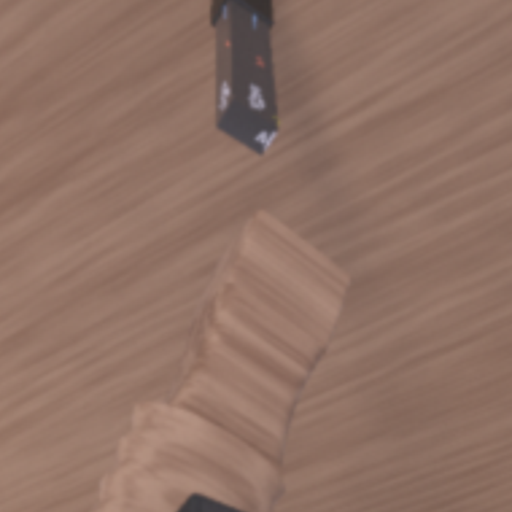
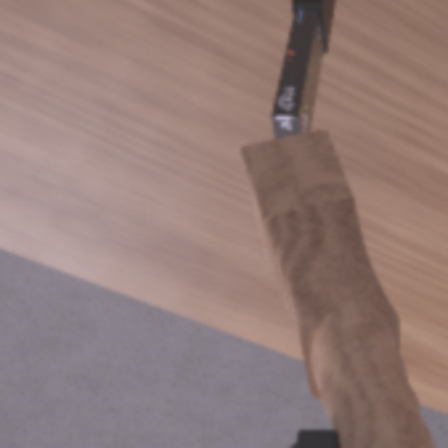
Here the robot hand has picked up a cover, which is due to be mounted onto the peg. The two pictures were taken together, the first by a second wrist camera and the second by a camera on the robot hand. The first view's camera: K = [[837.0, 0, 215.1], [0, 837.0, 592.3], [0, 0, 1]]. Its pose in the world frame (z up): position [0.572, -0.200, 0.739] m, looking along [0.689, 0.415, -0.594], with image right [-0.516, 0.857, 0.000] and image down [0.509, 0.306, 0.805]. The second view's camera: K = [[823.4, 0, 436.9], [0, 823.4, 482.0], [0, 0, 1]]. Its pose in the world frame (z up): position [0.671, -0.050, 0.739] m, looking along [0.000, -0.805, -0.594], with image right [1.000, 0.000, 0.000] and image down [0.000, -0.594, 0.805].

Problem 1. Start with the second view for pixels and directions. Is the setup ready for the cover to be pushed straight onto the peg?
No. Swing the cover's tail end 21 degrees left and 4 degrees closer to the camera, pivoting on its leading end. Shift the cover 2 mm left and 12 mm farther from the camera. Then push it straight on.
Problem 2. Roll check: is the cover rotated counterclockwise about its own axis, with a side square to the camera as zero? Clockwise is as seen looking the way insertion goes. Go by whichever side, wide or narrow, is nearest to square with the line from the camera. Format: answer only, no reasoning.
No
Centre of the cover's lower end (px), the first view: (284, 268)
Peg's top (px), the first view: (247, 128)
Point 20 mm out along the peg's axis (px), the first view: (249, 179)
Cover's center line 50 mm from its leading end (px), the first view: (197, 485)
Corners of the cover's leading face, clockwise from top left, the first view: (260, 206), (355, 277), (304, 323), (216, 260)
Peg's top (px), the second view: (288, 139)
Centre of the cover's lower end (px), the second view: (291, 181)
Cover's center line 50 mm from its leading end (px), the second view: (364, 389)
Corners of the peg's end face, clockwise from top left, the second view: (270, 116), (299, 116), (305, 161), (278, 161)
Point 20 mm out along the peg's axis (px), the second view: (278, 191)
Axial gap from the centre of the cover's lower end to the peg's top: 33 mm
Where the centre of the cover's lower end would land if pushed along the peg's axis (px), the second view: (307, 92)
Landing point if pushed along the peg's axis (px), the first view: (276, 179)
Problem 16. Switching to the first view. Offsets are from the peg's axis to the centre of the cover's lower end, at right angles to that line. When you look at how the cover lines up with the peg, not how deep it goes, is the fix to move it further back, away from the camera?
No
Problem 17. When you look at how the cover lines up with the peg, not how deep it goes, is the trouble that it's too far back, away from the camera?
Yes
